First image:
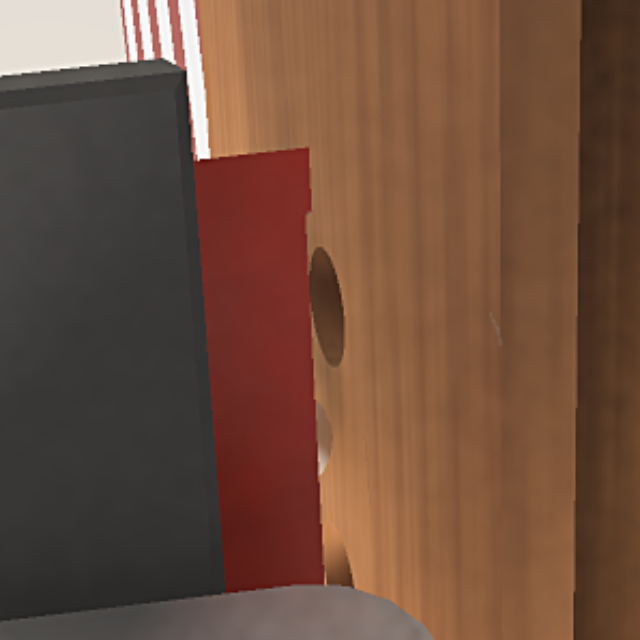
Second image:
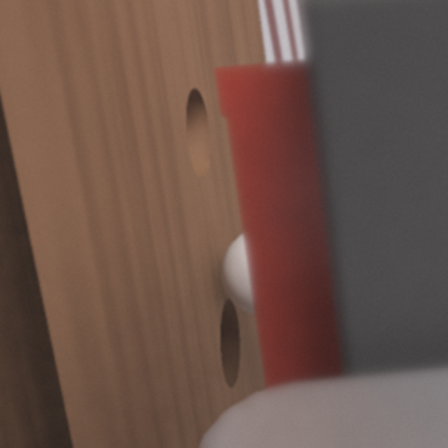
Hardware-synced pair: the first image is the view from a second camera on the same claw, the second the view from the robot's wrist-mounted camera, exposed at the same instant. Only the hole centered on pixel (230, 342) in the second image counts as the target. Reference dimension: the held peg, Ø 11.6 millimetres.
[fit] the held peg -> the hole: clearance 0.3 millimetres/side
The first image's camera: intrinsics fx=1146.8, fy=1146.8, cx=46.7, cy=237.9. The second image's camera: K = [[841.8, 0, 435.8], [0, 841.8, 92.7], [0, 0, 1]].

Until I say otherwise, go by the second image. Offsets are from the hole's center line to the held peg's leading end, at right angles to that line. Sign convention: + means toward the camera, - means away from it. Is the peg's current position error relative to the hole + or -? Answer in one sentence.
The error is +.

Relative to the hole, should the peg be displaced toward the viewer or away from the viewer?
Away from the viewer

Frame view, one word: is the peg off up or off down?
up

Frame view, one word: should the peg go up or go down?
down

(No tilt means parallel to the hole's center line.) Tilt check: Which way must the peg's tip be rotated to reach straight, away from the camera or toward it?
The tip must be rotated 2° away from the camera.
